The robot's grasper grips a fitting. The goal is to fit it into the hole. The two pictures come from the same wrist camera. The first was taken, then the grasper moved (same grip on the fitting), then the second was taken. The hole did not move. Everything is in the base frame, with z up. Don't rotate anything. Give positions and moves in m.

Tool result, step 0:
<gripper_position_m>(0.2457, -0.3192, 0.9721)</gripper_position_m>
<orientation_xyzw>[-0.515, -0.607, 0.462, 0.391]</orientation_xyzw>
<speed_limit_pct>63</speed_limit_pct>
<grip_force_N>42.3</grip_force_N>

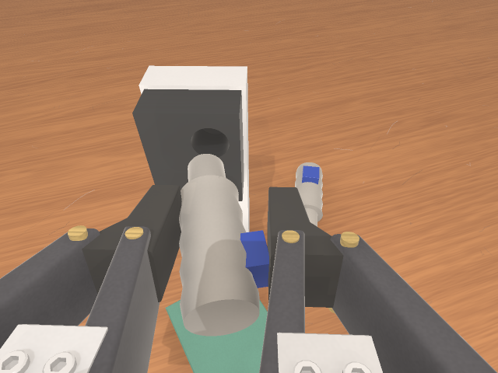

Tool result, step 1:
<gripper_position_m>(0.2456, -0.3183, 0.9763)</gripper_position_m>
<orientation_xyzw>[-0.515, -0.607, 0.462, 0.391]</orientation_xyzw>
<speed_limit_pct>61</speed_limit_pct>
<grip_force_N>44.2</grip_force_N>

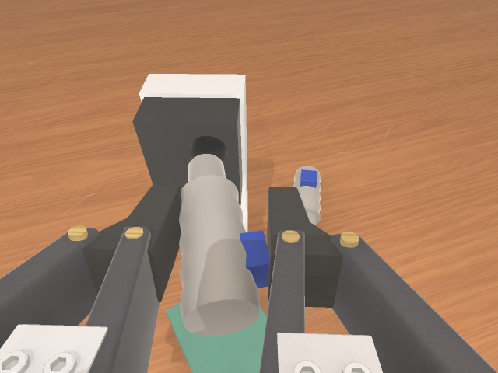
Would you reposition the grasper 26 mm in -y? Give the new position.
(0.2456, -0.3443, 0.9763)
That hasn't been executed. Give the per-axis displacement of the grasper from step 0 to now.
(-0.0001, 0.0009, 0.0042)
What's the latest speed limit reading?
61%
